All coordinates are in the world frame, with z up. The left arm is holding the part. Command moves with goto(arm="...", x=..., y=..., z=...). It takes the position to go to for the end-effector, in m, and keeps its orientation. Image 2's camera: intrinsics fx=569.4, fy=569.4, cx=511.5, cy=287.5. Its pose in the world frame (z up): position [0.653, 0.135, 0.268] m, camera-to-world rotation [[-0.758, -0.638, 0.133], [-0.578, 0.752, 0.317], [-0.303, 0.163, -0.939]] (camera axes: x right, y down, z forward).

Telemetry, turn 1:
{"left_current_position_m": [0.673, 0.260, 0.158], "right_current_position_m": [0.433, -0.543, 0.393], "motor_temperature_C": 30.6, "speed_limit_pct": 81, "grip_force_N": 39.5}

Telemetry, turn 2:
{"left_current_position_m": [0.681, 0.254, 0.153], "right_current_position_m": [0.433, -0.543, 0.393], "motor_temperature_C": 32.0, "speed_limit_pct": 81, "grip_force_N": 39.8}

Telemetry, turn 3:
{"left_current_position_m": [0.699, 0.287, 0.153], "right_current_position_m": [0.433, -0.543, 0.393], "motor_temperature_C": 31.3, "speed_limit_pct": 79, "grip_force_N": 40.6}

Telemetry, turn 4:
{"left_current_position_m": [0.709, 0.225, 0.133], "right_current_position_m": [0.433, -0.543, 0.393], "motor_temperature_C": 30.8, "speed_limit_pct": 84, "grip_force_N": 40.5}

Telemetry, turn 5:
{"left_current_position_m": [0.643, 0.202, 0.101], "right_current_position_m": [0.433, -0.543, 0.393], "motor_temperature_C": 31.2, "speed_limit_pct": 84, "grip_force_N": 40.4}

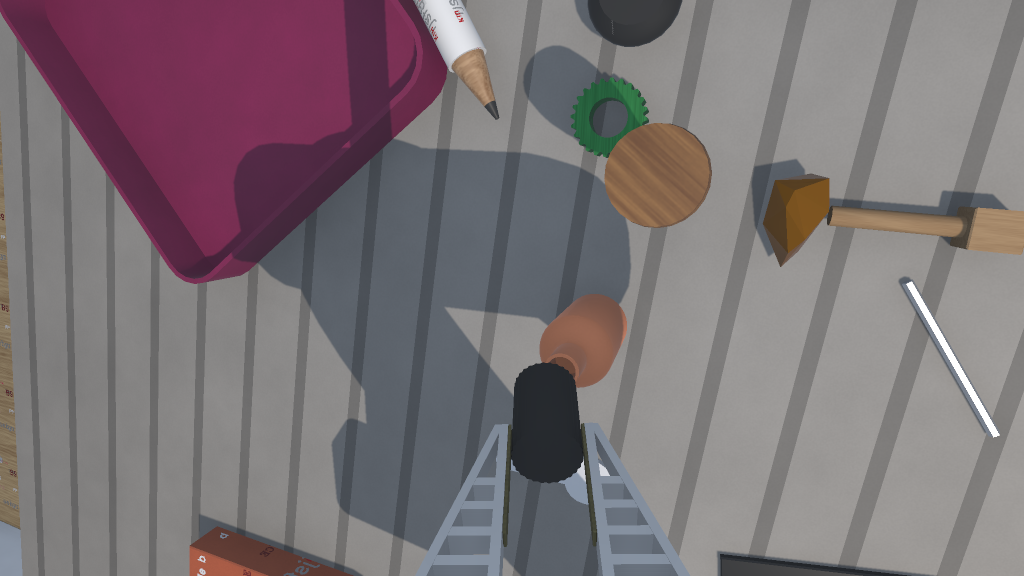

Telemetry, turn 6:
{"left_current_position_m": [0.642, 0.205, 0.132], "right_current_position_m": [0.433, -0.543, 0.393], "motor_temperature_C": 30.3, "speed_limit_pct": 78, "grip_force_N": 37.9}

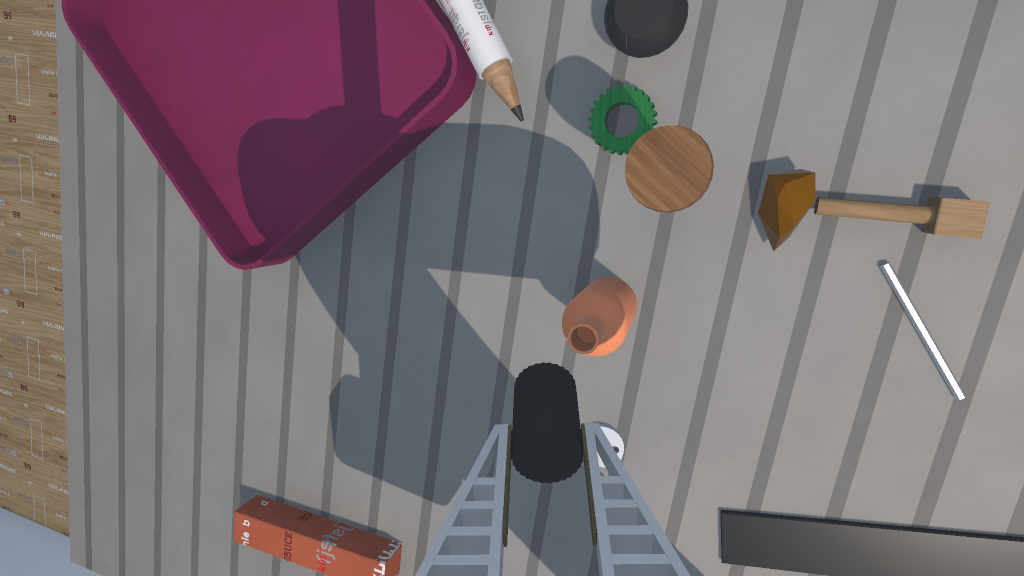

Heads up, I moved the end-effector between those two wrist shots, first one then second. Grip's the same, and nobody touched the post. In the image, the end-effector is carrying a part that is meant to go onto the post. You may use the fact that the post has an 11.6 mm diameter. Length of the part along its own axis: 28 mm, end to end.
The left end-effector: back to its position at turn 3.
goto(arm="left", x=0.699, y=0.287, z=0.153)
